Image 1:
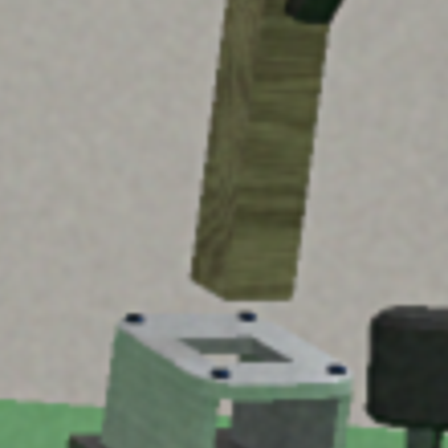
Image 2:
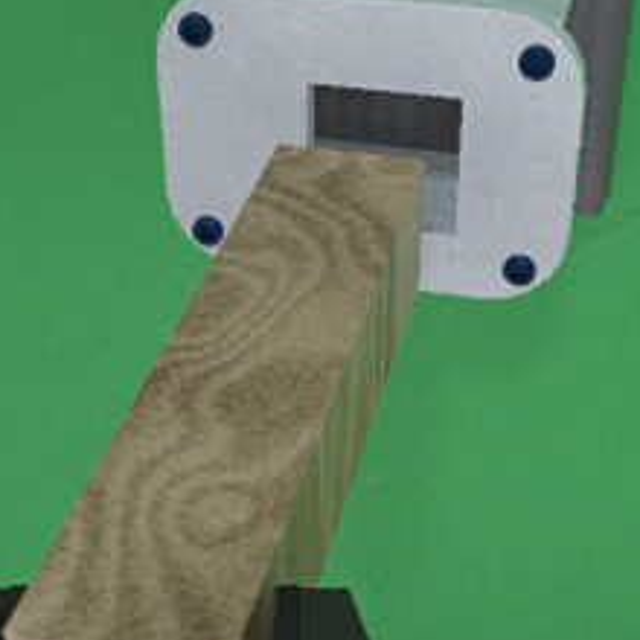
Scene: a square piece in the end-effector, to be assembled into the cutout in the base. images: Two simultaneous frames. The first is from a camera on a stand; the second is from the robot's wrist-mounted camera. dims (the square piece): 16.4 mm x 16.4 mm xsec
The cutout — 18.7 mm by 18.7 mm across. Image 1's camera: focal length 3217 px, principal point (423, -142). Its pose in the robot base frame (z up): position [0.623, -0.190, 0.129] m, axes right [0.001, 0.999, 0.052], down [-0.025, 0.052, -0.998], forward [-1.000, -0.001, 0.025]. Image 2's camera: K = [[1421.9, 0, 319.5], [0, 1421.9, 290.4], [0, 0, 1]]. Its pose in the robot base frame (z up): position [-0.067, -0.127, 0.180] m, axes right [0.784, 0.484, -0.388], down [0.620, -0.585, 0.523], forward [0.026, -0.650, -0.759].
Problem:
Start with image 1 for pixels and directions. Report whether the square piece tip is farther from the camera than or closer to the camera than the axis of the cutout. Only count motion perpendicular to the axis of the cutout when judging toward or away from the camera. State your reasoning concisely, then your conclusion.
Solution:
Image 1: tip at (240, 292), cutout at (235, 350)
Image 2: tip at (351, 211), cutout at (382, 160)
Let g be the gap along the axis, d the offset away from image 1's camera, and s the offset to the right in image 1
s ≈ -0.5 mm
In image 1 it looks 12.3 mm out along the axis: 0.97 g + 0.26 d = 12.3
In image 2 it looks -0.9 mm across the axis (right is positive): -0.98 d + 0.19 s = -0.9
Solving: g = 12.5 mm, d = 0.8 mm
Answer: farther
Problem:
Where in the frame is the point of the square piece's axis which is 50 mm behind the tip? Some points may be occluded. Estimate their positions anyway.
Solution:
(271, 62)
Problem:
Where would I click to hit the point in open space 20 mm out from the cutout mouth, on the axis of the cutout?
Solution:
(247, 259)
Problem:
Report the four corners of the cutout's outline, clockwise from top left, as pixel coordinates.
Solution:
(176, 338), (252, 336), (294, 361), (217, 364)
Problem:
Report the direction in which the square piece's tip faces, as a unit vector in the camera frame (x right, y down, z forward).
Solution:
[-0.13, 0.99, 0.11]
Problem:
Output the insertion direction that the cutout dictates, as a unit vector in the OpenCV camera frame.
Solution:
[-0.13, 0.99, 0.11]
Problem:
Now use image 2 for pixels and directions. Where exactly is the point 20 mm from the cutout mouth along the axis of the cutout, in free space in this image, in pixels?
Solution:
(345, 247)
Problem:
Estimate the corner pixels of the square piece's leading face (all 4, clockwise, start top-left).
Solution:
(288, 147), (417, 162), (413, 273), (290, 257)
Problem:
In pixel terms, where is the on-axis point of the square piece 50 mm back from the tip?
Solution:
(222, 506)
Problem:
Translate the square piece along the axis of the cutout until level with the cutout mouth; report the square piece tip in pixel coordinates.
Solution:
(374, 159)
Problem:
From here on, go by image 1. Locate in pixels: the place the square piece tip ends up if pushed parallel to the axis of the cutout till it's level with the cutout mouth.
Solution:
(233, 348)
